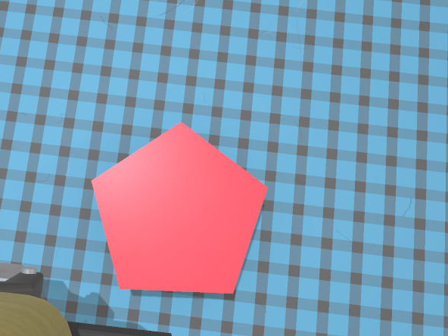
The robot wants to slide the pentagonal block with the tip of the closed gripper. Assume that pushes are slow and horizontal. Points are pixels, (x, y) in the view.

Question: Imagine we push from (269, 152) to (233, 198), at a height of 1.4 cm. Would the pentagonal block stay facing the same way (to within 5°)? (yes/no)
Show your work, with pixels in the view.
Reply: In the view, it goes mostly down.
The center of mass is at (176, 213).
The push's line passes right of the center of mass.
Pushing down, right of the center of mass, turns it clockwise.
Answer: no
